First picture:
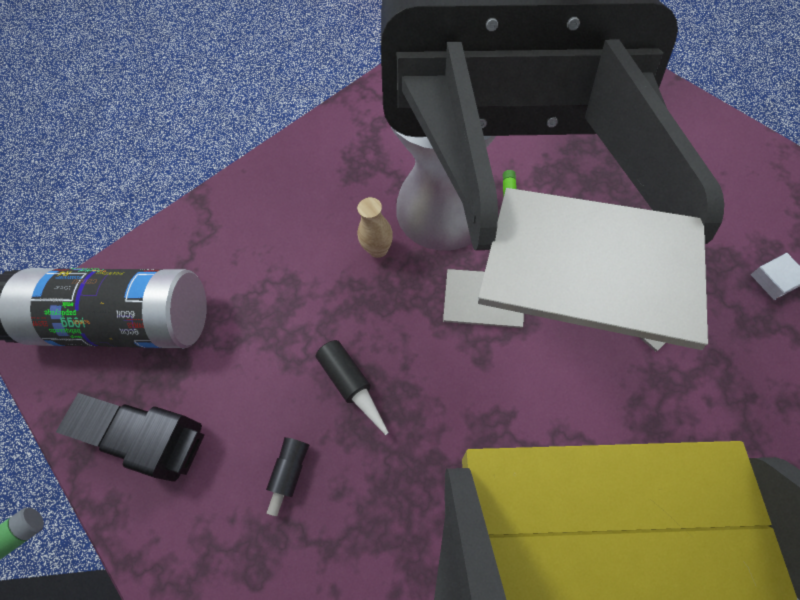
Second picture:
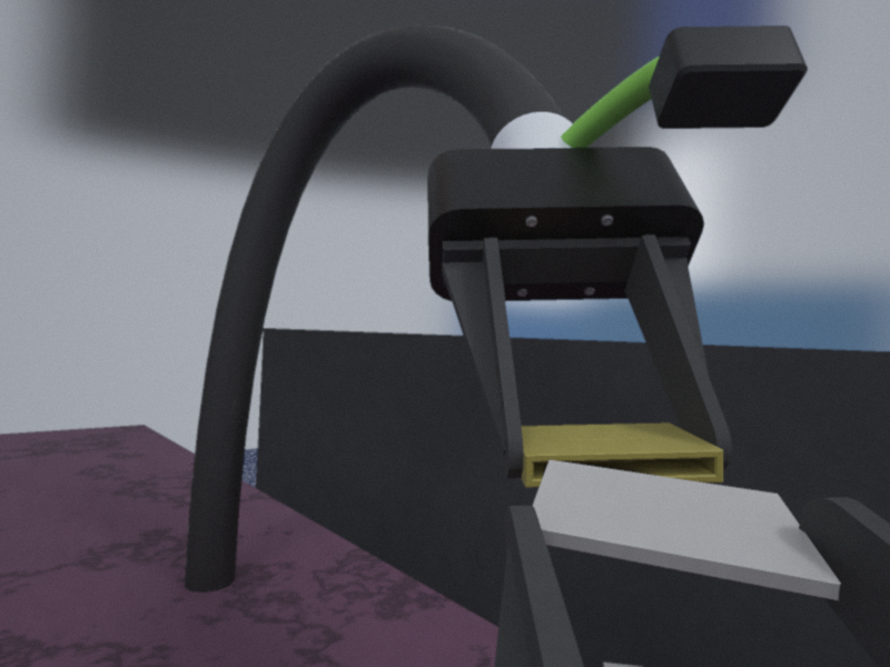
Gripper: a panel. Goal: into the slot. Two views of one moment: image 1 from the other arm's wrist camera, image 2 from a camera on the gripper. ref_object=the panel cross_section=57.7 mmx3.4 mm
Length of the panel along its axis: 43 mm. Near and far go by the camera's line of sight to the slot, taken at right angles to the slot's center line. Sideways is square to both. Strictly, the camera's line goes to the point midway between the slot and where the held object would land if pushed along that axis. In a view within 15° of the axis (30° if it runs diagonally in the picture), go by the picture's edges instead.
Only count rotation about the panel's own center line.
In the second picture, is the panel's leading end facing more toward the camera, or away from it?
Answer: Away

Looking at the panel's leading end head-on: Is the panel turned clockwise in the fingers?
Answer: No
